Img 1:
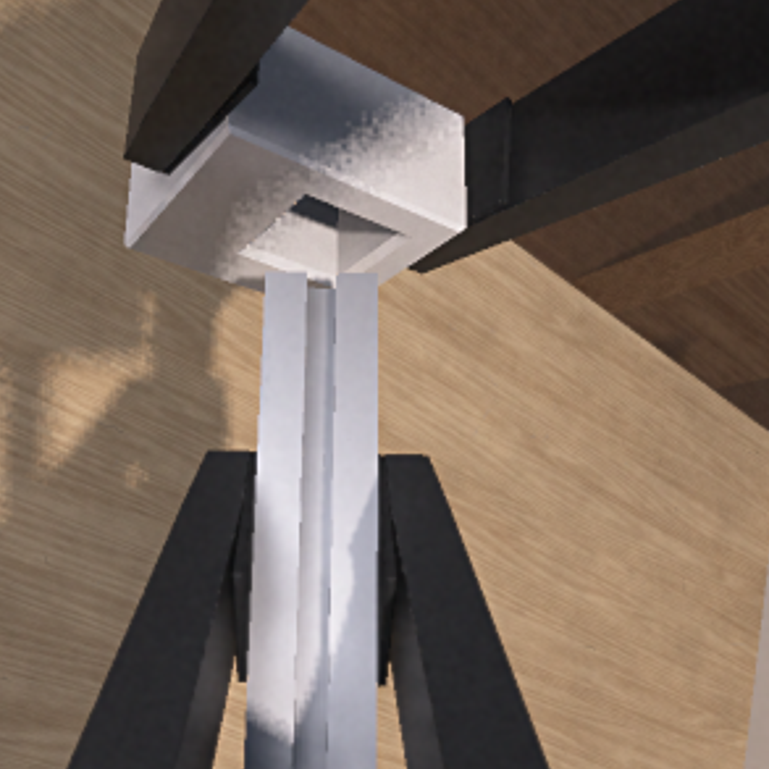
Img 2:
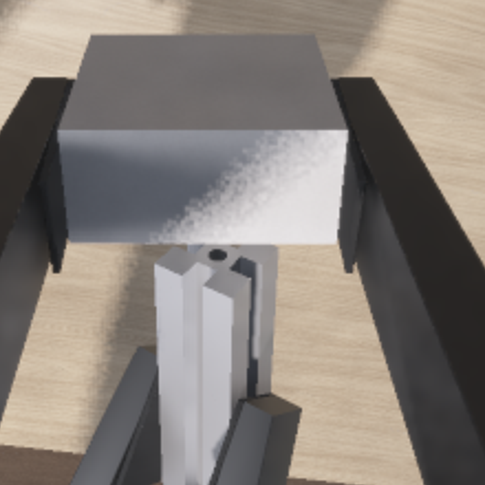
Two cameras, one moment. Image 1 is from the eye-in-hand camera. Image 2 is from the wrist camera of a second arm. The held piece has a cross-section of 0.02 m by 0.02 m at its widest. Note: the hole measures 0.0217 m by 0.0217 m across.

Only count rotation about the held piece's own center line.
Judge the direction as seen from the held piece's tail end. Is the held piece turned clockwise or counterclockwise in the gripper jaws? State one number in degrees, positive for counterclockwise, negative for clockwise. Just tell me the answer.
0
